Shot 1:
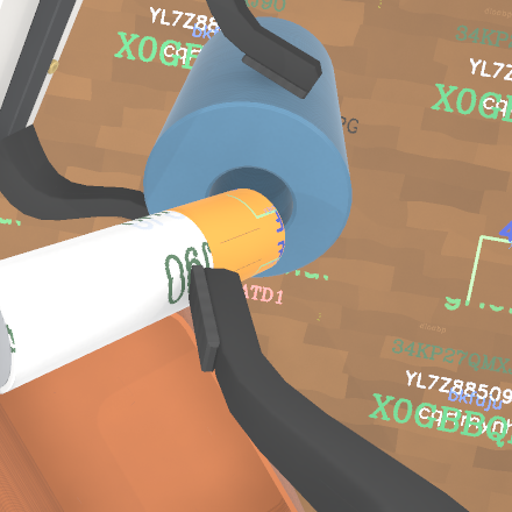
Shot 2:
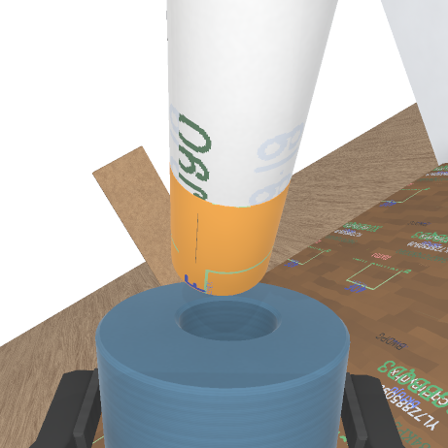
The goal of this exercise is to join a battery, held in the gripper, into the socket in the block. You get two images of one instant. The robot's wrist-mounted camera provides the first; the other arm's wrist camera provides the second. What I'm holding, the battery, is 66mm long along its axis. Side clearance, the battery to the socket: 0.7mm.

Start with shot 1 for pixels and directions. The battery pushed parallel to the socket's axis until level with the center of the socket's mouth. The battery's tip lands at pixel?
(252, 199)
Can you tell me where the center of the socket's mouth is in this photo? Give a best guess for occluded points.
(249, 205)
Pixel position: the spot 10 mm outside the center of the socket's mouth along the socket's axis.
(246, 229)
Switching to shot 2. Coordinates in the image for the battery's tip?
(220, 256)
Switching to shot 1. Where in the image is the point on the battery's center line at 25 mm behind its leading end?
(169, 259)
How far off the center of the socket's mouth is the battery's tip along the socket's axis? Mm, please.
12.5 mm
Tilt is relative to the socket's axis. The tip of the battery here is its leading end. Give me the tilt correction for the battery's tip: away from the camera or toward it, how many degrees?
Toward the camera, 12°
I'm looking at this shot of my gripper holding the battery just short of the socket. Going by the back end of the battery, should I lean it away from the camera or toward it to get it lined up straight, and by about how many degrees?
Away from the camera, 12°
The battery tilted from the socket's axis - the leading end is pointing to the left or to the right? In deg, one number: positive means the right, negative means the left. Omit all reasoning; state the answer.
33
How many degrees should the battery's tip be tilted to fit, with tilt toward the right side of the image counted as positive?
-33°
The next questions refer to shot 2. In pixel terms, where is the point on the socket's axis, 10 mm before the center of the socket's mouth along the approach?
(229, 268)
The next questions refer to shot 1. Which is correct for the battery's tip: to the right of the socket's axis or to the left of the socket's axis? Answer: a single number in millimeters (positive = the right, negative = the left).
0.6
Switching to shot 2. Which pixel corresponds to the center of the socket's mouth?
(228, 316)
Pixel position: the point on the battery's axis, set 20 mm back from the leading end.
(229, 177)
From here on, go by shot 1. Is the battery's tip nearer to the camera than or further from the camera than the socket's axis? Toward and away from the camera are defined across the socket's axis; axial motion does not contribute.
nearer
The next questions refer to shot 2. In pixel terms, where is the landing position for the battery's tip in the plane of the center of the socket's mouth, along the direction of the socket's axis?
(219, 316)
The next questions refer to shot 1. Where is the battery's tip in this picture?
(248, 229)
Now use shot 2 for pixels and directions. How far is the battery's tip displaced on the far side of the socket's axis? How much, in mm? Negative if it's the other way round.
-0.2
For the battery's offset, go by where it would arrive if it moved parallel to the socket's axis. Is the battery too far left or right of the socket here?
left
